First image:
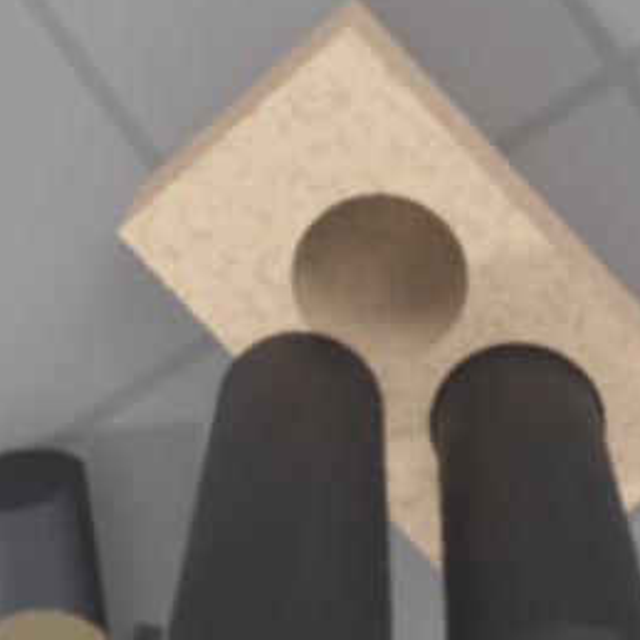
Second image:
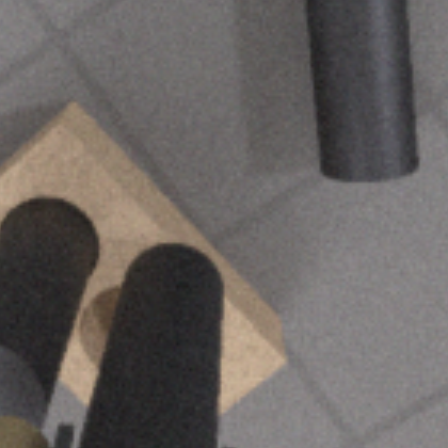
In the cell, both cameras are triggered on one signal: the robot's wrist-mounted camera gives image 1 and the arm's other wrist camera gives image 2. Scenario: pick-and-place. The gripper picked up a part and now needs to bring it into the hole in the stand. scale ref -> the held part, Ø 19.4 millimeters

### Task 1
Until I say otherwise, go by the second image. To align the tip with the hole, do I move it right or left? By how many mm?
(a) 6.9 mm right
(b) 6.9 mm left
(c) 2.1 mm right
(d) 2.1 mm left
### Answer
b
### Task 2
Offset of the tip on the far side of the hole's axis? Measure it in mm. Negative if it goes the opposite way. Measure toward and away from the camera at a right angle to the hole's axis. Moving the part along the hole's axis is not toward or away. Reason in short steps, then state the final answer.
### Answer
The second image: tip at [173, 290], hole at [130, 333]
The first image: tip at [300, 411], hole at [379, 278]
Let g be the gap along the axis, d the offset away from the second image's camera, and s the offset to the right in the second image
s ≈ 6.9 mm
In the second image it looks -9.2 mm out along the axis: 0.42 g + 0.91 d - 0.03 s = -9.2
In the first image it looks 15.5 mm out along the axis: 0.32 g - 0.94 d - 0.11 s = 15.5
Solving: g = 9.2 mm, d = -14.1 mm
Answer: -14.1
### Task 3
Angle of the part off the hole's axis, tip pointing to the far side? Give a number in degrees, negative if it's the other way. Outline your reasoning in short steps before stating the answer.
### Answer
If it were straight, the part would be seen about 22° from end-on
It's seen about 24° from end-on
Its rear end leans 24 - 22 = 2° to the far side, so its tip points to the near side
Answer: -2
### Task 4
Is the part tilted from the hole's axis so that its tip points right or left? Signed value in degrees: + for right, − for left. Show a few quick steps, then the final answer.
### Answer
Tip at [173, 290]
50 mm back along its center line: [151, 429]
If it were straight, that would be at [158, 424]
The difference has a component of 6.7 px left
At about 6.93 px/mm, that's 6.7 / 6.93 = 1.0 mm
Its rear end leans asin(1.0 / 50) = 1° that way, so its tip points right
Answer: 1
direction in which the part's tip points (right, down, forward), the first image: [0.07, -0.18, 0.98]
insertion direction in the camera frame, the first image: [0.09, -0.19, 0.98]
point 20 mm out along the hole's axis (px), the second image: [122, 379]
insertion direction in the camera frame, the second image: [0.09, -0.19, 0.98]
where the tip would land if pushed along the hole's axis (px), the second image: [174, 272]
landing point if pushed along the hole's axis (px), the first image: [304, 381]
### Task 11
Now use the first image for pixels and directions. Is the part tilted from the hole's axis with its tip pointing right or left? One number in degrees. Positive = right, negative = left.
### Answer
-1
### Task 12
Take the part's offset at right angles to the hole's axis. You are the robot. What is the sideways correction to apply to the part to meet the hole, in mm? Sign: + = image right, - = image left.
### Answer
+7.7 mm
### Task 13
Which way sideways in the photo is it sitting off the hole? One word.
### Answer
left
